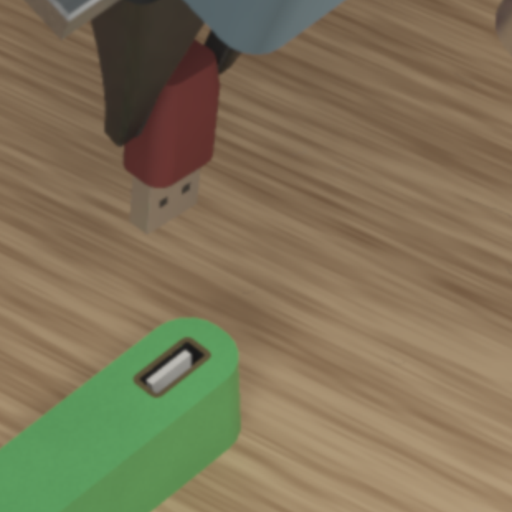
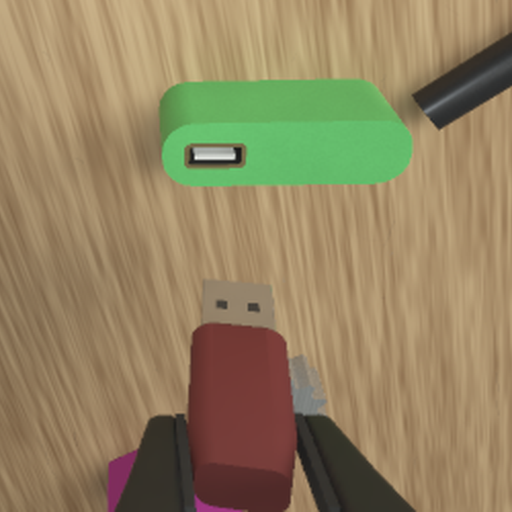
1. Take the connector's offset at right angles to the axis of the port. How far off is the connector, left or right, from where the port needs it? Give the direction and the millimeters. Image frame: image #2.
1.1 mm left

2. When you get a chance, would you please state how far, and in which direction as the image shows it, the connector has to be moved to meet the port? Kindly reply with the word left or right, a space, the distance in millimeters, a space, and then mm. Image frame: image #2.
right 1.1 mm

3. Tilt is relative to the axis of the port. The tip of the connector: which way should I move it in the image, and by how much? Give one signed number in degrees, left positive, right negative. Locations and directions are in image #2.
7°

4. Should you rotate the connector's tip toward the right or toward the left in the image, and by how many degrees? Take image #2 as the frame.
Toward the left, 7°

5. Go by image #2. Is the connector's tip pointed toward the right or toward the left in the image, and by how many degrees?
Toward the right, 7°

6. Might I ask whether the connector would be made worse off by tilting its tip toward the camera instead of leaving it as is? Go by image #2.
No

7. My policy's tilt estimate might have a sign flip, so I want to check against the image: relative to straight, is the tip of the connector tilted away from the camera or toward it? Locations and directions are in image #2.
The tip is tilted away from the camera.

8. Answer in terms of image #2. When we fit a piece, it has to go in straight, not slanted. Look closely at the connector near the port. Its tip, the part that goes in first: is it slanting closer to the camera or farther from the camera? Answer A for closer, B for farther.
B
